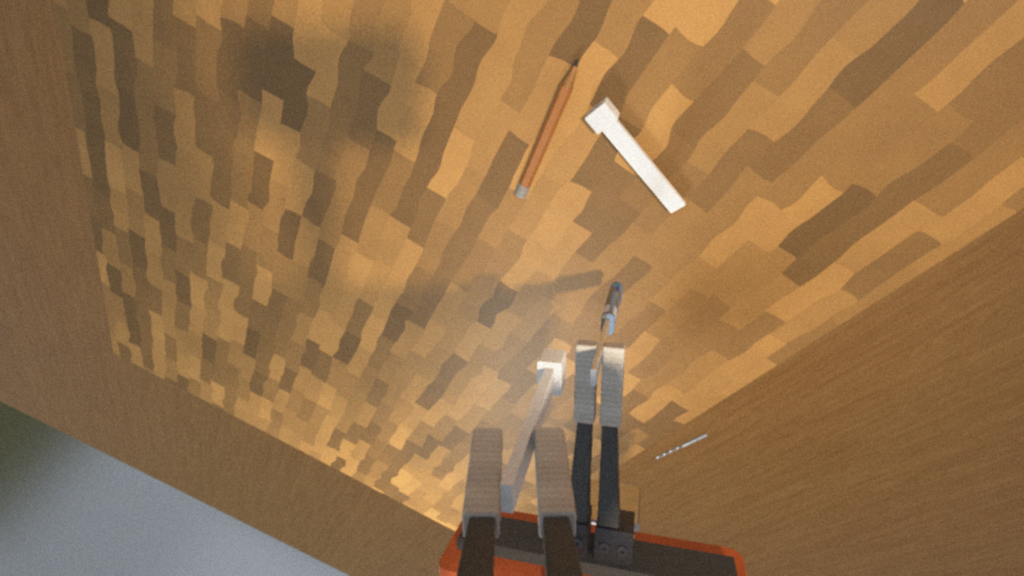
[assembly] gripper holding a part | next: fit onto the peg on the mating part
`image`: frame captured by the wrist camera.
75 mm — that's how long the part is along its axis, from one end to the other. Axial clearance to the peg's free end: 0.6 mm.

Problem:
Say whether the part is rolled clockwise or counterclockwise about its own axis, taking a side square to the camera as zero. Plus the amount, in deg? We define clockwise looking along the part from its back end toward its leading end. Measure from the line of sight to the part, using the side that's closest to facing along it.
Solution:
counterclockwise, 17 degrees
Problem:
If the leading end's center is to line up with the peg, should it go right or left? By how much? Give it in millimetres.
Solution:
right, 15.9 mm
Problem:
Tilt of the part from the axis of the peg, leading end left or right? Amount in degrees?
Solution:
left, 2 degrees
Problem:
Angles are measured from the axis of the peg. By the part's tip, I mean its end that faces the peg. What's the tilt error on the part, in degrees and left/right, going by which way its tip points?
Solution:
2° left
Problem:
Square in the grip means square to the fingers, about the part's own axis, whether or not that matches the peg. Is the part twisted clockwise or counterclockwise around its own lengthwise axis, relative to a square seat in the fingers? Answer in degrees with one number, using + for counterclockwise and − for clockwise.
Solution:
1
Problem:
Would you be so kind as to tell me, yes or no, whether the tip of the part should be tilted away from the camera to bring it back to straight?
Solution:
Yes
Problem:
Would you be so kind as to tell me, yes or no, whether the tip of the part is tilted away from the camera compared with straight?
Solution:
No
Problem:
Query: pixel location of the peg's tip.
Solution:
(593, 377)
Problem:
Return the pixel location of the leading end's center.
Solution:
(554, 364)
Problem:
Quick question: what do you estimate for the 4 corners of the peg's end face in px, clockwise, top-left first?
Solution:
(590, 369), (596, 369), (596, 386), (590, 385)
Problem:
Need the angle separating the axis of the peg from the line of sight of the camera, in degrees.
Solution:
27 degrees
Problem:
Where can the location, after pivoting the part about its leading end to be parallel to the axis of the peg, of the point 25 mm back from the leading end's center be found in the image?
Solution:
(541, 394)
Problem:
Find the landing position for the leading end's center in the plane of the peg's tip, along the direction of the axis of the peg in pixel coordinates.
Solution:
(554, 364)
